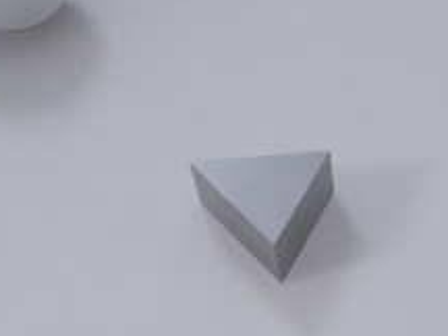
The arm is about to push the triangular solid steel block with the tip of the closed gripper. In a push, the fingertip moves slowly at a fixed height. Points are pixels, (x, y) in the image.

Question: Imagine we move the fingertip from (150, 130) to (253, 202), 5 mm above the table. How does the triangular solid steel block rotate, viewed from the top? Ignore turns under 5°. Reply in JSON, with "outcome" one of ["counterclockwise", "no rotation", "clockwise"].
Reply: {"outcome": "counterclockwise"}
